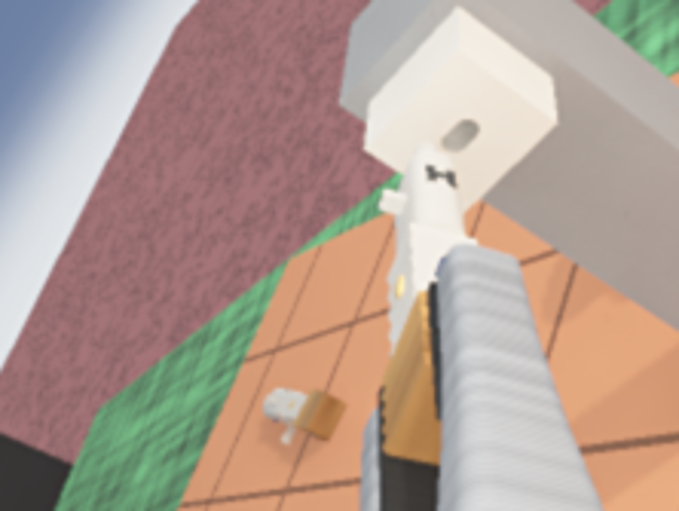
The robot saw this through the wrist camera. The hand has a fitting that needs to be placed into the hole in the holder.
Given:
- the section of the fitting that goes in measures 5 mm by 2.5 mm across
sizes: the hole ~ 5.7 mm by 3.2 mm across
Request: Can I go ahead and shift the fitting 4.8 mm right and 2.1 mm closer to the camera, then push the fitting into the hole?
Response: Not yet. Tilt the fitting's tail end 4° left and 6° farther from the camera, pivoting on its tip. Turn it 20° clockwise, as seen from its tail end. Then make that move, and slide it straight in.

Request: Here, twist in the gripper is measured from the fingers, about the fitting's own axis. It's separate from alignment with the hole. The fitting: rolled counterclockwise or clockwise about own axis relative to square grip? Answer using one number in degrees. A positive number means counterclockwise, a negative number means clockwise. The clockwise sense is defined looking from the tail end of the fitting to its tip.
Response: +2

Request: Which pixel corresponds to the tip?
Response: (422, 155)

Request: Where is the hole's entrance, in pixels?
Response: (460, 136)

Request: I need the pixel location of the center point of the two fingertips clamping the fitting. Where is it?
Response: (437, 347)

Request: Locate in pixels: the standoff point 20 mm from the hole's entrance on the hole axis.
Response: (461, 233)

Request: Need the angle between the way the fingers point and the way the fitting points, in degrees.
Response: 0°

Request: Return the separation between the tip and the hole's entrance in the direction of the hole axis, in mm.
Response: 1.4 mm

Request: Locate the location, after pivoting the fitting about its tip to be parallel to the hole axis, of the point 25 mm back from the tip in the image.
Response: (417, 284)

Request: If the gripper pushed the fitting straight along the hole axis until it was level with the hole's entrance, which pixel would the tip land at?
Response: (422, 148)

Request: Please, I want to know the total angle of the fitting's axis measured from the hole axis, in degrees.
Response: 7°
